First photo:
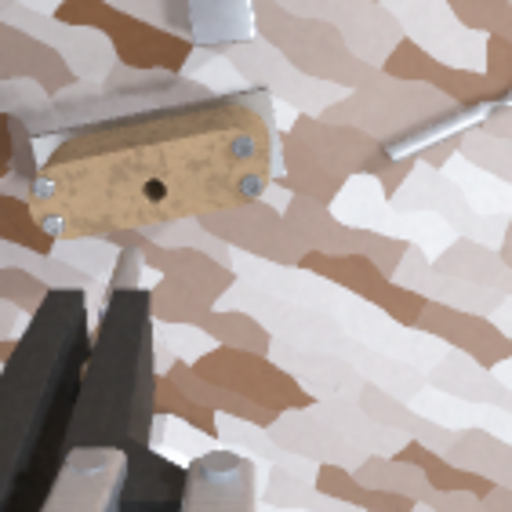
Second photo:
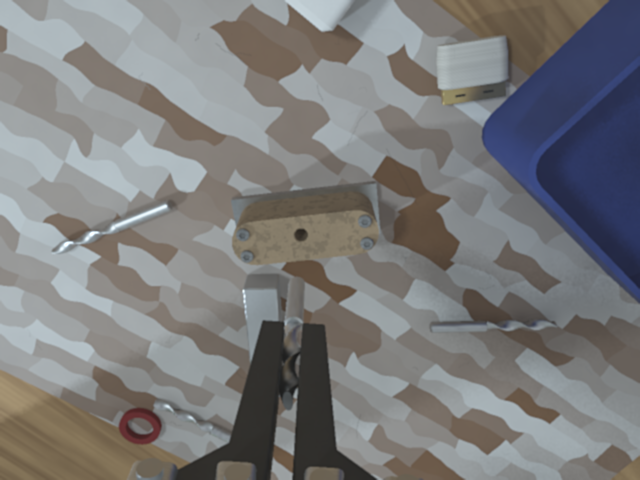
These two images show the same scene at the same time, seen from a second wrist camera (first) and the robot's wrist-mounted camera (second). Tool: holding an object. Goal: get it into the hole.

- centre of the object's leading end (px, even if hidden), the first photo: [132, 257]
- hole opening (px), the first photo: [153, 191]
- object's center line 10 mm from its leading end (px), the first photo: [125, 276]
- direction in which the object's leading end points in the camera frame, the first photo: [0.00, -0.35, 0.94]
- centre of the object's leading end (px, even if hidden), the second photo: [296, 283]
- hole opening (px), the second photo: [301, 235]
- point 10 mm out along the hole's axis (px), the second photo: [300, 244]
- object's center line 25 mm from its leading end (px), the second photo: [294, 320]
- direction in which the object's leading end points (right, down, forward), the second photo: [0.00, -0.38, 0.92]
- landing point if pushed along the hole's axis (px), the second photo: [301, 235]
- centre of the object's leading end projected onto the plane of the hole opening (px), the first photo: [153, 191]
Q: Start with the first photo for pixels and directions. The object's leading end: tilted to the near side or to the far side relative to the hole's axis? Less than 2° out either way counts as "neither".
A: neither
